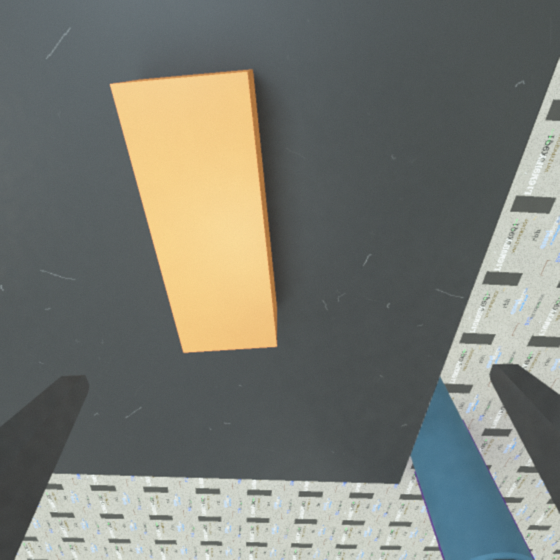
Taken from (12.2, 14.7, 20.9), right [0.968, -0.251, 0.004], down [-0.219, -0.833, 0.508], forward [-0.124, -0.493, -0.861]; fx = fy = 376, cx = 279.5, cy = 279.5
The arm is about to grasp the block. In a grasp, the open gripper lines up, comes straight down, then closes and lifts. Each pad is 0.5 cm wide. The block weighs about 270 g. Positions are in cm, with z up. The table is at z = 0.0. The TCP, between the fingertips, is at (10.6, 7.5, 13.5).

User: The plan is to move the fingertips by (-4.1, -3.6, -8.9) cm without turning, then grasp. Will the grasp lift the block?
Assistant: No.
